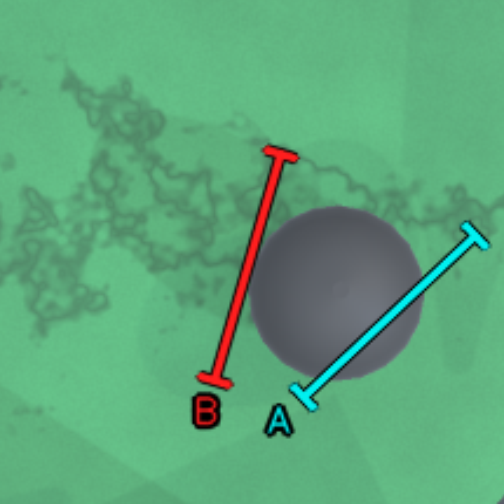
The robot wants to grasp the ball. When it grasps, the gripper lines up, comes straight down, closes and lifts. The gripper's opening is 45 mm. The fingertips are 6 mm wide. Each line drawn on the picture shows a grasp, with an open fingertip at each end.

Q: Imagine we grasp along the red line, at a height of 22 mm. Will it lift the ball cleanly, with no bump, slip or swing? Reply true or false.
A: false
